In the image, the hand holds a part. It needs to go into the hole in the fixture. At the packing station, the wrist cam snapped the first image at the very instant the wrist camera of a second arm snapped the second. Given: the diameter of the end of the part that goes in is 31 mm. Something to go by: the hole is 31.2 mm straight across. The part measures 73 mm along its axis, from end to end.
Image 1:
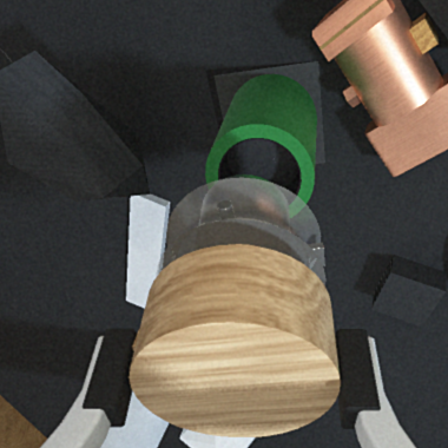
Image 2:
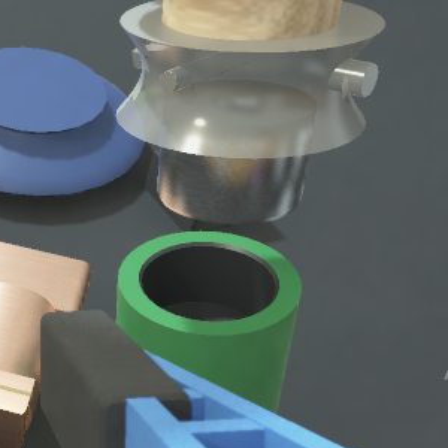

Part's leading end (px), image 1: [245, 211]
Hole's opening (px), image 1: [259, 178]
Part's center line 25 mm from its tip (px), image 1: [242, 258]
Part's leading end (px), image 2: [227, 196]
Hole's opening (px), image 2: [208, 279]
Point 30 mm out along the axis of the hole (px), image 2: [221, 167]
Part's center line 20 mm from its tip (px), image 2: [238, 107]
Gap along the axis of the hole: 23.6 mm
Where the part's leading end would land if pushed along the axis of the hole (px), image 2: [216, 283]
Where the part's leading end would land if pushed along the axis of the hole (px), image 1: [253, 179]

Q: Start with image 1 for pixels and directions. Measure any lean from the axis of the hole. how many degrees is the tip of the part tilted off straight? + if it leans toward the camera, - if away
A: +4°

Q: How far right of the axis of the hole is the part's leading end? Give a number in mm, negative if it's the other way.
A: -2.2

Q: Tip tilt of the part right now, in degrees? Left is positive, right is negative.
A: +6°

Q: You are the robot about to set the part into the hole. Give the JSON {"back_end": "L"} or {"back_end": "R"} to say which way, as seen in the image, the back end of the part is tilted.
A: {"back_end": "R"}

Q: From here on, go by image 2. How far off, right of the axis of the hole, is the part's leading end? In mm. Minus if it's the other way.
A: 2.1

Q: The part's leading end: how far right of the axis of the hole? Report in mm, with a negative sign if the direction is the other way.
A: 2.1
